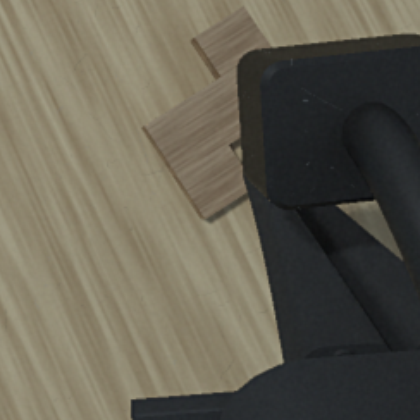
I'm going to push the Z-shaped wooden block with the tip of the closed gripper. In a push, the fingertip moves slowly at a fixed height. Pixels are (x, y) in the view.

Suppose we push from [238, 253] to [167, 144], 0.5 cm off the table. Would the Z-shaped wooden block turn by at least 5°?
Yes
